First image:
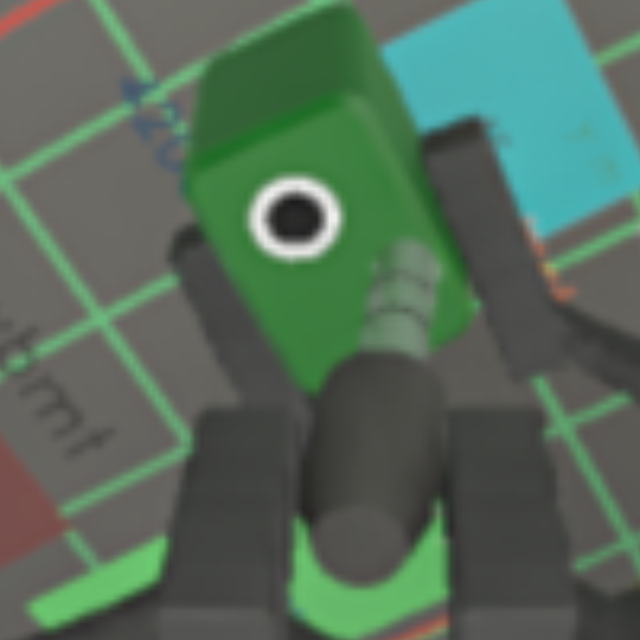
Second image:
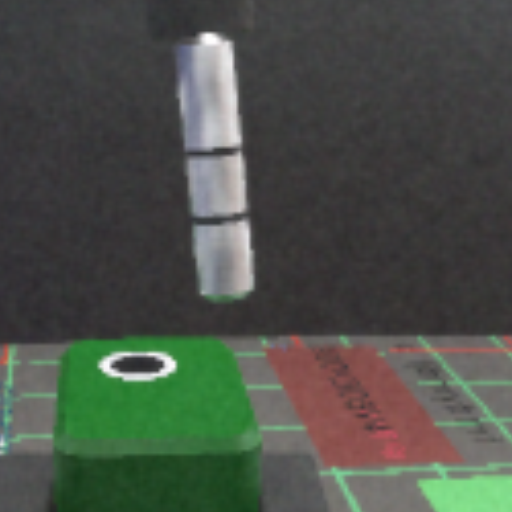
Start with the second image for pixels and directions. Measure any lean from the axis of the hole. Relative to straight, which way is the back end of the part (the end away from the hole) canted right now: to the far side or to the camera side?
Far side

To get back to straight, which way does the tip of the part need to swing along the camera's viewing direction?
Away from the camera

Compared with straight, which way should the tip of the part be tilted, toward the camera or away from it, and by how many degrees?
Away from the camera, 4°

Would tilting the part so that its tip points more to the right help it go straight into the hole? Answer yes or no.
no

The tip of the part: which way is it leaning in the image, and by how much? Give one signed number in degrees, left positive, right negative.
-6°

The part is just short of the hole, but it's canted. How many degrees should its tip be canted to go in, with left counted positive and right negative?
+6°

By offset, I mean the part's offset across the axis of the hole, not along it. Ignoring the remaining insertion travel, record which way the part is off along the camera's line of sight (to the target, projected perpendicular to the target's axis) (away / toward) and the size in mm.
Toward, 4.7 mm

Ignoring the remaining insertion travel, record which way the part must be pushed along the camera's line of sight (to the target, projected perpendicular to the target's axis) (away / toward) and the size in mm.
Away, 4.7 mm

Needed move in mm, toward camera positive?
-4.7 mm

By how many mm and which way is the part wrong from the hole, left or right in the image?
10.5 mm right

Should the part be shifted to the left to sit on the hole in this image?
Yes

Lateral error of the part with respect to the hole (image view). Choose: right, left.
Right
